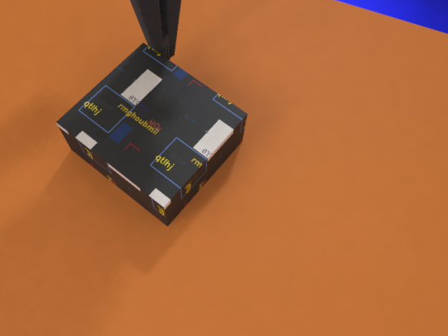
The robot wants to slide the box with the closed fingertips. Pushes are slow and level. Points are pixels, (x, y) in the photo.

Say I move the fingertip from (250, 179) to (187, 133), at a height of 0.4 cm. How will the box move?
It slides, and turns counterclockwise by about 15° (seen from above).
